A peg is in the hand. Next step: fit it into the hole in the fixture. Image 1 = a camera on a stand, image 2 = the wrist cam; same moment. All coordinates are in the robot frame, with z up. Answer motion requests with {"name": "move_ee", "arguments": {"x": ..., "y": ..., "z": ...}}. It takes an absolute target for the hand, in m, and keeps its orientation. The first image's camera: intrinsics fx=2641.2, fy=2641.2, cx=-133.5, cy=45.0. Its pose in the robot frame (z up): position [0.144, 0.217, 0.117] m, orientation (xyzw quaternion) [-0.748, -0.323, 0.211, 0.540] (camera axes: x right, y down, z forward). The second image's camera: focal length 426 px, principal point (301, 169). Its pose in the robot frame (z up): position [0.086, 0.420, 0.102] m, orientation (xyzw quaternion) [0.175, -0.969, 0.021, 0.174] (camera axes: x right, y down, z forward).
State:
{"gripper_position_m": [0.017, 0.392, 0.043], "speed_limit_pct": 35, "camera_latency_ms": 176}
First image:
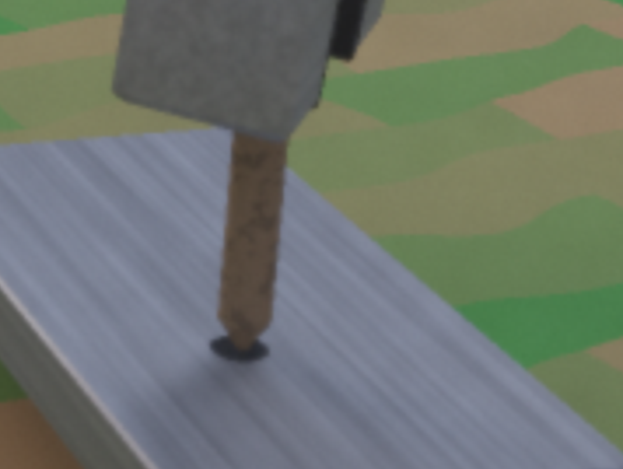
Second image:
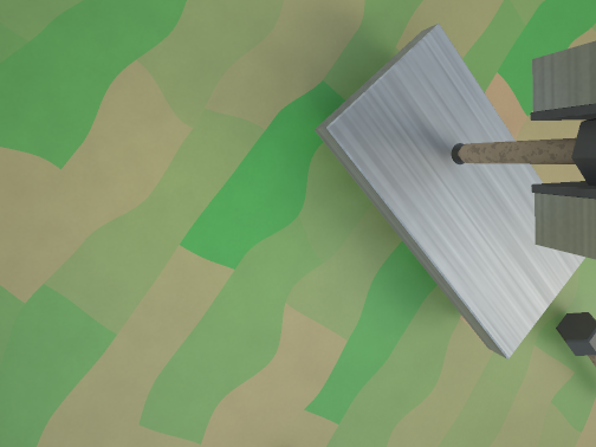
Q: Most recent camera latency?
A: 176 ms
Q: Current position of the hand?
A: [0.017, 0.392, 0.043]
